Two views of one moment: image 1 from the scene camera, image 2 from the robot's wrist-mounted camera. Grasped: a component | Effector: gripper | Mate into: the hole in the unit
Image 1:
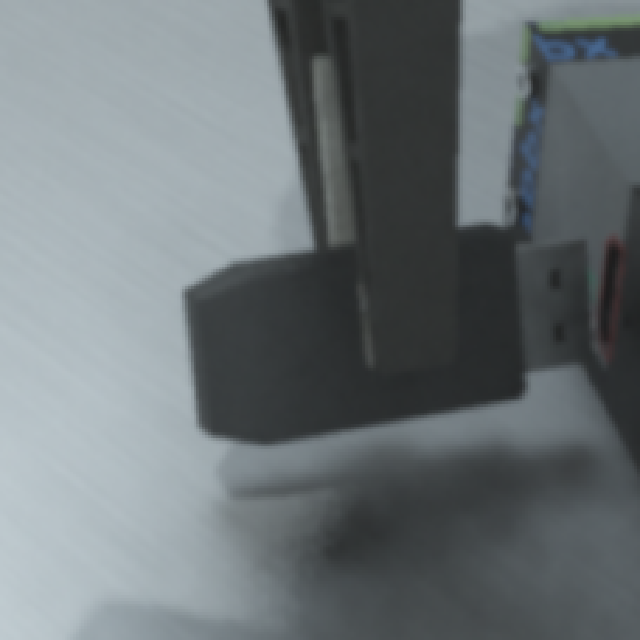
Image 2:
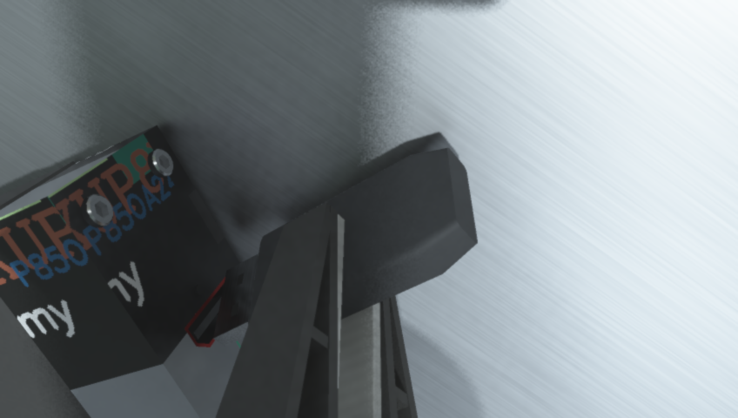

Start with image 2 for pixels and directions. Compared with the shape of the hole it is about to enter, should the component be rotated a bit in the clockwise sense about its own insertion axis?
Yes
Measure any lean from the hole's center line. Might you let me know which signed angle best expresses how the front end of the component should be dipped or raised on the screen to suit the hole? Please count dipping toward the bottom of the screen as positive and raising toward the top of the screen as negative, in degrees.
-7°
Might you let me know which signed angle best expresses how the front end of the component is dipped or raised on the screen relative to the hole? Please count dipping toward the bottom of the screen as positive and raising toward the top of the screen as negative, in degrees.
+7°
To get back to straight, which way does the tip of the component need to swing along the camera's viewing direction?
Toward the camera
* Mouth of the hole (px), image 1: [608, 294]
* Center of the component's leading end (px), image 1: [582, 297]
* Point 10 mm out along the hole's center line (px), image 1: [523, 300]
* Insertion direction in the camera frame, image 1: [0.99, -0.07, 0.14]
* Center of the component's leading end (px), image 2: [228, 310]
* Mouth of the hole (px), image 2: [214, 315]
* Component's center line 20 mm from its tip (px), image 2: [320, 264]
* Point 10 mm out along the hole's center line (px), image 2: [262, 300]
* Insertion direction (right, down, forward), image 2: [-0.87, 0.30, 0.39]
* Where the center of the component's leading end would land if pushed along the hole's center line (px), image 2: [214, 314]
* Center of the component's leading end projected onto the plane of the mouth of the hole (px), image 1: [609, 294]
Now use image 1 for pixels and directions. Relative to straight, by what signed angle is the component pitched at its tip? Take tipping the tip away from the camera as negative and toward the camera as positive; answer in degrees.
-6°
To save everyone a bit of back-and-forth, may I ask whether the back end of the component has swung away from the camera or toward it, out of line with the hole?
Toward
